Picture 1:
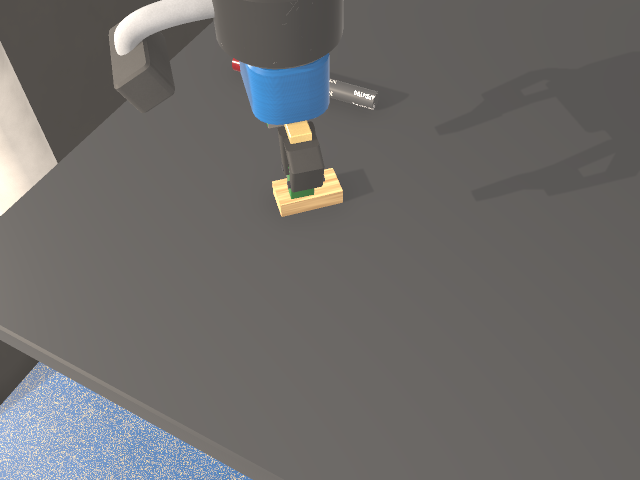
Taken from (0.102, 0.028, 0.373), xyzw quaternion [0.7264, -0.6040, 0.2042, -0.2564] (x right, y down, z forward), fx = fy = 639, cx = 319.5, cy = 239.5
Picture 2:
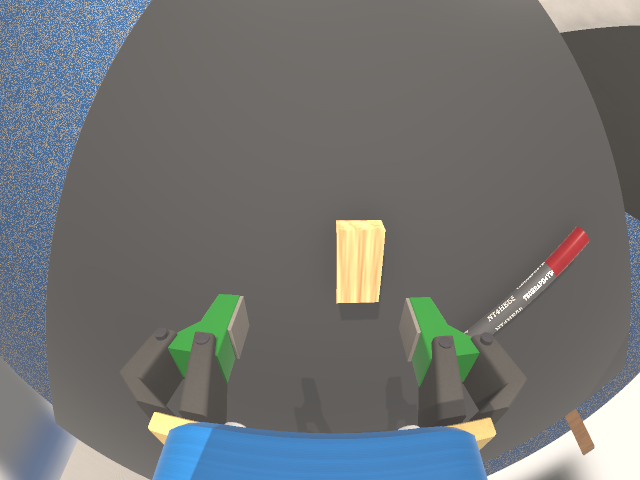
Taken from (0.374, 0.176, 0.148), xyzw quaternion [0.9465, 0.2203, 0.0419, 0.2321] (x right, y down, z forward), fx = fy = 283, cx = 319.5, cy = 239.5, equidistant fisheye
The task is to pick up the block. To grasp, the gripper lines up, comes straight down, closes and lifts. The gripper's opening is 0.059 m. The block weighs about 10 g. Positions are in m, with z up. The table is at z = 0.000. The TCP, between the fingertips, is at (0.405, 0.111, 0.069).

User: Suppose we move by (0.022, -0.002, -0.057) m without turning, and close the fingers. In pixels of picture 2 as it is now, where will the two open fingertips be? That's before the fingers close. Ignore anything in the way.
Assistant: (306, 260) and (408, 261)

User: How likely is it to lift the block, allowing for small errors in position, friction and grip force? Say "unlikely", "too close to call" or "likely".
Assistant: too close to call

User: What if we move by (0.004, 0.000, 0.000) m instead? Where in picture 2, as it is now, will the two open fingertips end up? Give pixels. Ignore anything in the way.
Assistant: (256, 315) and (410, 316)

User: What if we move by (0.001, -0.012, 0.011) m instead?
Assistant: (235, 351) and (391, 355)
